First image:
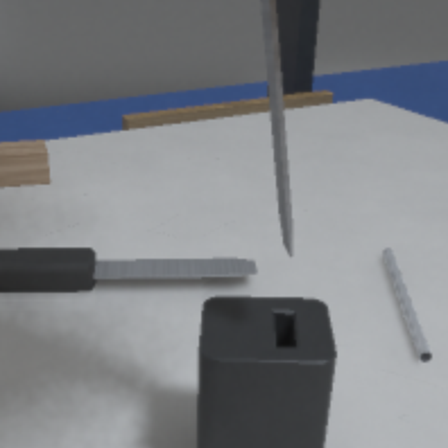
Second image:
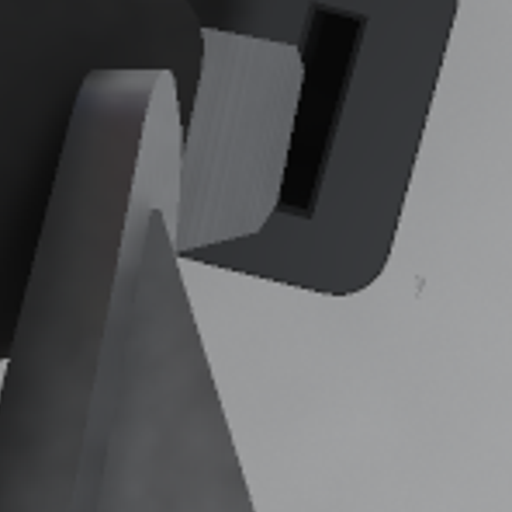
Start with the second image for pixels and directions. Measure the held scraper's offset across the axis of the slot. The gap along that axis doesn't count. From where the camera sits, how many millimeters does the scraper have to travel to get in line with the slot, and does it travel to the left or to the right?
1 mm, to the right

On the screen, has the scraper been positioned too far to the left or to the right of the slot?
It has been positioned too far to the left.

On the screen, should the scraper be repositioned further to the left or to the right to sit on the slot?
It should be repositioned further to the right.

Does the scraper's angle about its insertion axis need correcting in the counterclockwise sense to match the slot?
No.

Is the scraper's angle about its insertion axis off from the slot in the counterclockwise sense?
Yes.

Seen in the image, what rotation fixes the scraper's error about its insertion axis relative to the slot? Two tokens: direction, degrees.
clockwise 5

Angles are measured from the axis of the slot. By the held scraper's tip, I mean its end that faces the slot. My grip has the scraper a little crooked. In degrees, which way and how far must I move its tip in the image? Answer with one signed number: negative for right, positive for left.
7°

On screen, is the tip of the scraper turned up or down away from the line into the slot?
down
